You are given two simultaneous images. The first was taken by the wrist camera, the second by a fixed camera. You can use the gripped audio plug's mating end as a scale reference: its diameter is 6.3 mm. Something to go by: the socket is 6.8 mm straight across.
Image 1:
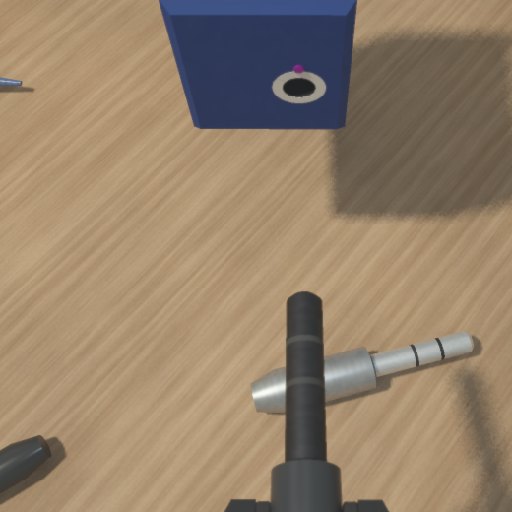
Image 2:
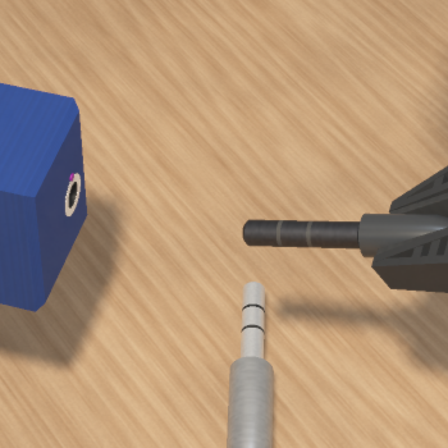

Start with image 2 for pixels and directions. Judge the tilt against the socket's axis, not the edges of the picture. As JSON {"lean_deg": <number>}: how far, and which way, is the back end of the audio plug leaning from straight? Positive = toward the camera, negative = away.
{"lean_deg": 11}
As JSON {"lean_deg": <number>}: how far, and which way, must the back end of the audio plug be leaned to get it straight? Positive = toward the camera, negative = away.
{"lean_deg": -11}
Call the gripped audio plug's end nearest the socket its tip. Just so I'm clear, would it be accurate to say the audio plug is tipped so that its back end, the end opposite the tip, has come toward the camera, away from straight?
Yes
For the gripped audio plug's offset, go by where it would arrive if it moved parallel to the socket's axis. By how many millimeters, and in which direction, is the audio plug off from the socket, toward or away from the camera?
1.7 mm away from the camera
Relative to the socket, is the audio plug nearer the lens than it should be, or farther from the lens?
Farther
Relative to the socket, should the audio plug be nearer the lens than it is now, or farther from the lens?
Nearer
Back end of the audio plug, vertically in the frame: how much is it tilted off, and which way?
10°, up
